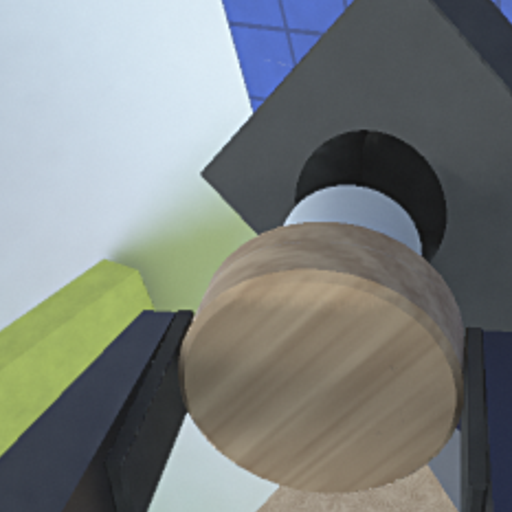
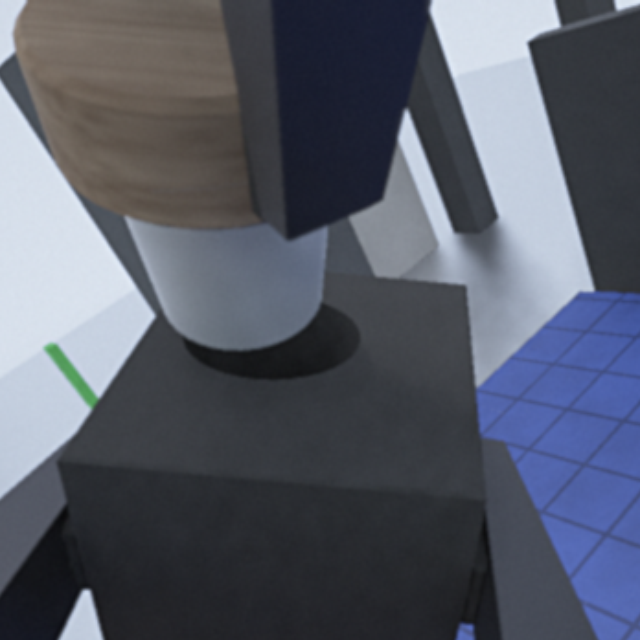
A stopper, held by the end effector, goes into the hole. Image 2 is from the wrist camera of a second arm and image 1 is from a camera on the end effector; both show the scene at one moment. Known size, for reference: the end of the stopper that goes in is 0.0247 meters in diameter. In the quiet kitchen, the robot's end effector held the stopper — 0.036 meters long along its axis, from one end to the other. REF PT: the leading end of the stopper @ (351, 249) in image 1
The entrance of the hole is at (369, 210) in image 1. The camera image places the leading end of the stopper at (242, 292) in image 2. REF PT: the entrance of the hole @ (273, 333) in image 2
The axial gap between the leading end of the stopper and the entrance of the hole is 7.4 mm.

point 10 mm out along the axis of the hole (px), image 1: (349, 226)
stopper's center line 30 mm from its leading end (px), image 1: (327, 366)
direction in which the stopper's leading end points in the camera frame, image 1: [0.02, -0.58, 0.82]
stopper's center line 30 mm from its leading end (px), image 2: (209, 71)
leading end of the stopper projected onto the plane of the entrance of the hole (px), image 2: (245, 339)
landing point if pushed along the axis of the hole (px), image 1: (365, 236)
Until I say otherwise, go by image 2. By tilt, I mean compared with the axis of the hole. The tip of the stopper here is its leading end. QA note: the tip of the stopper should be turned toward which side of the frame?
Left
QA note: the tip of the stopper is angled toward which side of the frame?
Right
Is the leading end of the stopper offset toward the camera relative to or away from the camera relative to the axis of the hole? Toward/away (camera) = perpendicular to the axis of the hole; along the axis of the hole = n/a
toward
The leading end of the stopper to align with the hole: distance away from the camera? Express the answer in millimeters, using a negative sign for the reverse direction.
1.8
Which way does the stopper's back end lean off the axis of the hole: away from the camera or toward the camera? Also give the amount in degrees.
toward, 17°
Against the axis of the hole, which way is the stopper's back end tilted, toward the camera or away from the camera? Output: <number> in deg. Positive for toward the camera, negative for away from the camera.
17
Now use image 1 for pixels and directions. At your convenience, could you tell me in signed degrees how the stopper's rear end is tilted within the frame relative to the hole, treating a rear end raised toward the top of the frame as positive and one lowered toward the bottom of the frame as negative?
-13°
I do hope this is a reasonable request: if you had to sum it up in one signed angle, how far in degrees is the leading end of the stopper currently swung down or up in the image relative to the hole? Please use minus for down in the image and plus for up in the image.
+13°
